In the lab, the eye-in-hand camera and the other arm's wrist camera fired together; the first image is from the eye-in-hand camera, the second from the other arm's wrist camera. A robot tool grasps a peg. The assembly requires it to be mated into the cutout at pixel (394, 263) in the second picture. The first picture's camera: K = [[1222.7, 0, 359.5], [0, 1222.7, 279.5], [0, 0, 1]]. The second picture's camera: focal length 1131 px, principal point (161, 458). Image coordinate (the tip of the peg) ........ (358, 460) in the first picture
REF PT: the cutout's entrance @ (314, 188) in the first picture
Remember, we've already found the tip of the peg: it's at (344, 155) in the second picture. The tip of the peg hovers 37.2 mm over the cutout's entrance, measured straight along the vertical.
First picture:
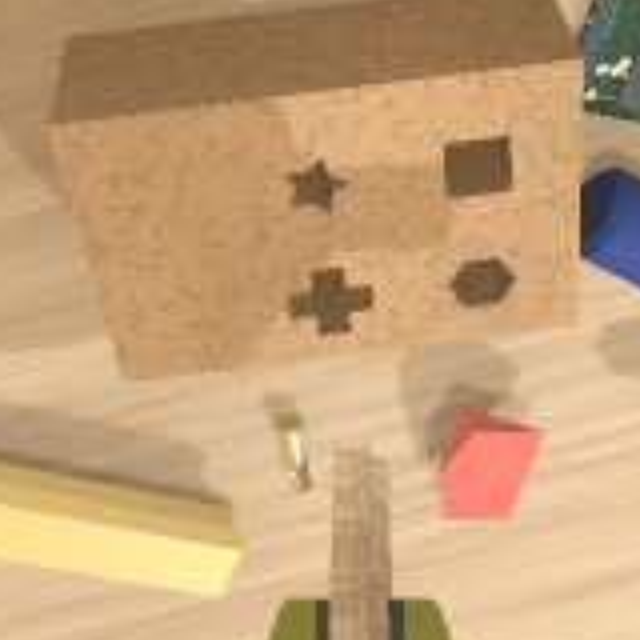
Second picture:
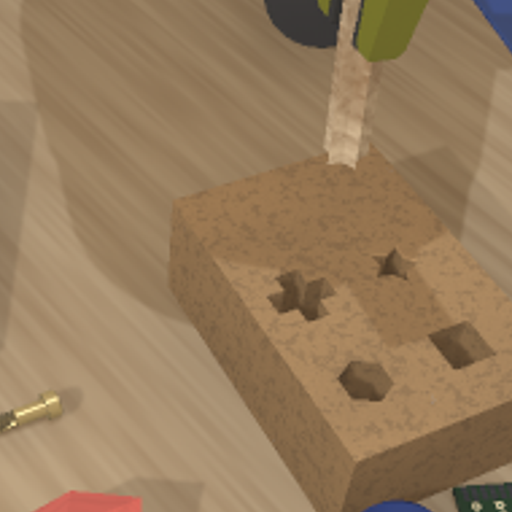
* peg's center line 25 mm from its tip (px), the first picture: (357, 612)
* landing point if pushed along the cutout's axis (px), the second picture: (314, 297)
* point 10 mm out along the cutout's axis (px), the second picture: (404, 228)

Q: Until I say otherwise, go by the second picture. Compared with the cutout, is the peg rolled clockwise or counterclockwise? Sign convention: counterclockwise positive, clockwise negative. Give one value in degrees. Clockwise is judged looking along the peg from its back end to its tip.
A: -5

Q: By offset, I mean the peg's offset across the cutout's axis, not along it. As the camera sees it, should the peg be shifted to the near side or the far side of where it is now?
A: the far side

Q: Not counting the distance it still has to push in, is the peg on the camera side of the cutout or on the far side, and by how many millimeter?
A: On the camera side, 14.9 mm.

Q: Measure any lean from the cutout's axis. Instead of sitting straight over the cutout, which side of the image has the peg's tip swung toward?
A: Right
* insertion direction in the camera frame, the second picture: [-0.03, 0.57, 0.82]
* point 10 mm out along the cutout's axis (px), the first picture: (318, 227)
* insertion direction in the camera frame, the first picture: [-0.08, -0.62, 0.78]

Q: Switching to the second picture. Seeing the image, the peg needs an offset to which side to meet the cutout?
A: The right

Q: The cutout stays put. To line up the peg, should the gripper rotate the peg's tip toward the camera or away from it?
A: Rotate the tip 4° away from the camera.

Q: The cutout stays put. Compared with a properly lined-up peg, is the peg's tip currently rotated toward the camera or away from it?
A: The tip is rotated 4° toward the camera.
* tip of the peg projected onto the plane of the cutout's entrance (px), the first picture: (339, 291)
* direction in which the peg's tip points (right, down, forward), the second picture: [0.00, 0.63, 0.77]

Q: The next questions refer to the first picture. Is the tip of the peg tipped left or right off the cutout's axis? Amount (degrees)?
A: right, 5°

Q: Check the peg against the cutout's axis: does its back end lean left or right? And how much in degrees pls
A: left, 5°
